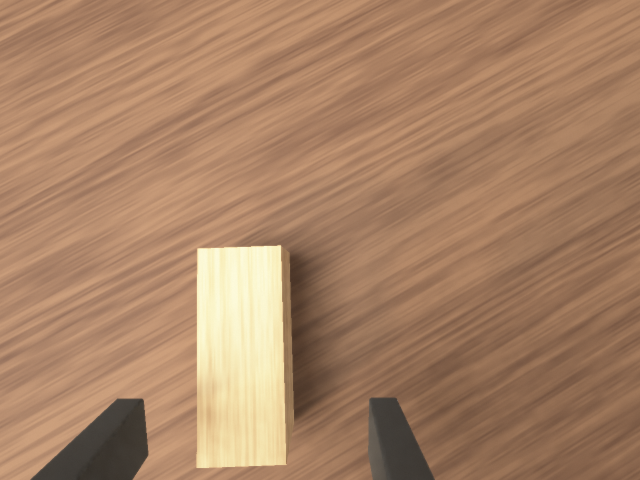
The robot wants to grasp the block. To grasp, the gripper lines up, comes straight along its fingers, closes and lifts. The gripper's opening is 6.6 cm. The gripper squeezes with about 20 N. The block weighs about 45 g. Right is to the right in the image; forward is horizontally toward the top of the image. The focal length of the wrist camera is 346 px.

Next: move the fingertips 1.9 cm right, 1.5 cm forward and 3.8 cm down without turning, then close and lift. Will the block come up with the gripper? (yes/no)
no

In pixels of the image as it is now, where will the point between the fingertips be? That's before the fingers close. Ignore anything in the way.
(321, 349)

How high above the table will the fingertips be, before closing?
1.1 cm

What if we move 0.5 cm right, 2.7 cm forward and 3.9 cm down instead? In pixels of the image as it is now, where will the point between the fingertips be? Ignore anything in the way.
(287, 320)

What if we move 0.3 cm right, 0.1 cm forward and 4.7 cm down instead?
(284, 379)
